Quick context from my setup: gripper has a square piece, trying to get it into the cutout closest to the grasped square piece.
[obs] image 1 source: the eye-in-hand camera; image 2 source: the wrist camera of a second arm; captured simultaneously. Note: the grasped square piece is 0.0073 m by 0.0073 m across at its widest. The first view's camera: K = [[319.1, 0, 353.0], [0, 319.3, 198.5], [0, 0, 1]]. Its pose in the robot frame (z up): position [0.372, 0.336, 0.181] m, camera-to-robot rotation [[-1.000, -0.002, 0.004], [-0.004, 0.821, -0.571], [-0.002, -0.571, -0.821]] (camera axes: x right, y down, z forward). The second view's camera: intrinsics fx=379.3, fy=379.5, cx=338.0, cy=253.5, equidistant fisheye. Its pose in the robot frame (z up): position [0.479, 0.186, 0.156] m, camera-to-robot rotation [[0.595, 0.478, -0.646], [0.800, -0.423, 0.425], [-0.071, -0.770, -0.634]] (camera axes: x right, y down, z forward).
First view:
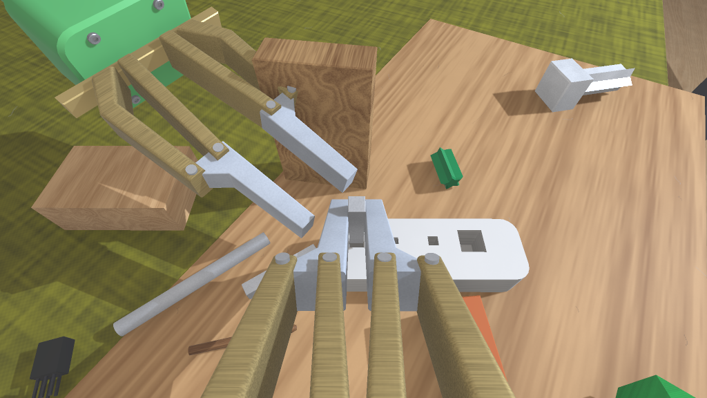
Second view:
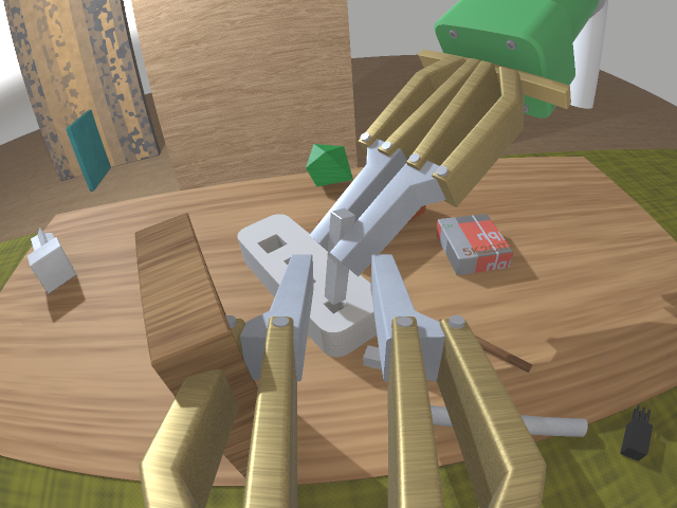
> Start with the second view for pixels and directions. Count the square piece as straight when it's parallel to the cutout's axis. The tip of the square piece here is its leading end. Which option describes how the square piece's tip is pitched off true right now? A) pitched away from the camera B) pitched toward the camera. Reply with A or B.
B
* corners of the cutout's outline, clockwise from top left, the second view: [324, 303], [337, 296], [347, 305], [333, 313]
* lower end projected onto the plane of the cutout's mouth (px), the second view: [335, 304]
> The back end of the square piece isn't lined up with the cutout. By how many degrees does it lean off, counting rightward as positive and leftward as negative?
+9°
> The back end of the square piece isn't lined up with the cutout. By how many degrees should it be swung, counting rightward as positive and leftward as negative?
-9°
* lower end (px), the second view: [334, 298]
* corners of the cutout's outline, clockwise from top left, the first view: [349, 234], [363, 234], [363, 247], [349, 246]
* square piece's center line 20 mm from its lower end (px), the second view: [338, 264]
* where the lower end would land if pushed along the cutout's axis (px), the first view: [356, 240]
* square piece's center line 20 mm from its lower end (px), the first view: [356, 224]
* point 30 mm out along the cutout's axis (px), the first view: [356, 211]
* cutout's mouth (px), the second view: [335, 304]
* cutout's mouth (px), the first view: [356, 240]
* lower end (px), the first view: [356, 237]
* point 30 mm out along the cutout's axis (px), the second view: [330, 257]
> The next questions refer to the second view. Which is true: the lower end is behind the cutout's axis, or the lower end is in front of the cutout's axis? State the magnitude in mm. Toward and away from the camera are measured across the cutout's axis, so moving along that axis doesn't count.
0 mm
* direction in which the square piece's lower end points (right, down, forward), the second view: [-0.08, 0.83, 0.55]
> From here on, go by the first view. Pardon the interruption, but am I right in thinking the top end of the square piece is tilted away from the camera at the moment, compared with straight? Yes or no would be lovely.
No
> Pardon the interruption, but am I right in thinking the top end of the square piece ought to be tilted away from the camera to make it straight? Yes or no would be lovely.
Yes
